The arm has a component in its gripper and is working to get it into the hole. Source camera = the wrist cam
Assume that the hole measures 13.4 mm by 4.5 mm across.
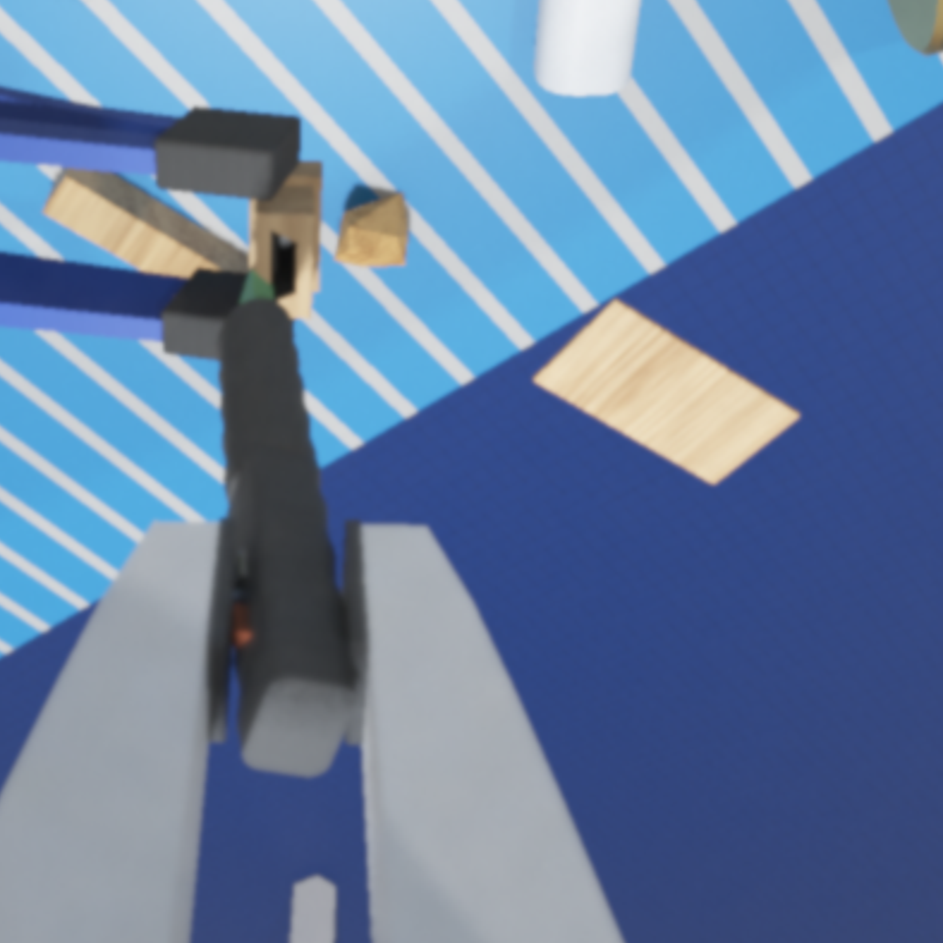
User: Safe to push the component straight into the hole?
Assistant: No. Swing the component's rear end 5 degrees left, pivoting on its leading end. Turn it 16 degrees counterclockwise, as seen from its rear end. Shift the component 5 mm right and 5 mm towards the camera. Then push it straight in.
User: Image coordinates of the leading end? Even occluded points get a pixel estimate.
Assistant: (251, 305)
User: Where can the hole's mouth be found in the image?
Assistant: (283, 268)
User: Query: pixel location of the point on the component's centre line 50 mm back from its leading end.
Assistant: (270, 468)
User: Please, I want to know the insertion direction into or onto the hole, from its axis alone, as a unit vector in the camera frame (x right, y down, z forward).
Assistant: [-0.02, -0.51, 0.86]
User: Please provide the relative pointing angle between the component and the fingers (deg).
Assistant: 5 degrees
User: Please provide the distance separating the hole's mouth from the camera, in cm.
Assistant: 20.2 cm
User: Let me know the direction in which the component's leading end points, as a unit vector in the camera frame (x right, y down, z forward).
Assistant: [-0.11, -0.50, 0.86]
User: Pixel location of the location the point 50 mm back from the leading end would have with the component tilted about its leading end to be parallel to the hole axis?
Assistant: (235, 469)
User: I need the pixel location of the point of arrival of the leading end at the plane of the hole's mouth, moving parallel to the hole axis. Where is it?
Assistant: (253, 291)
